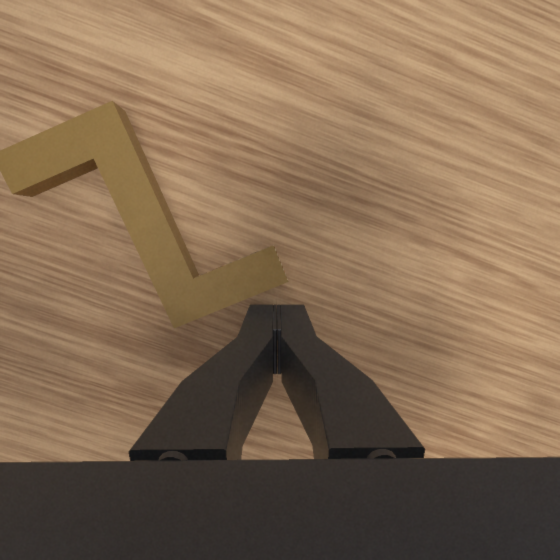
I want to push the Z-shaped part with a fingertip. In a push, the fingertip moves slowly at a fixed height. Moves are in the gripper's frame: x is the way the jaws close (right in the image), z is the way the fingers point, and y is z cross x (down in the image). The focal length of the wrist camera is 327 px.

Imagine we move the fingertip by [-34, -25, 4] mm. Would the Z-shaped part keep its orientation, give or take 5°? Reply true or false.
true
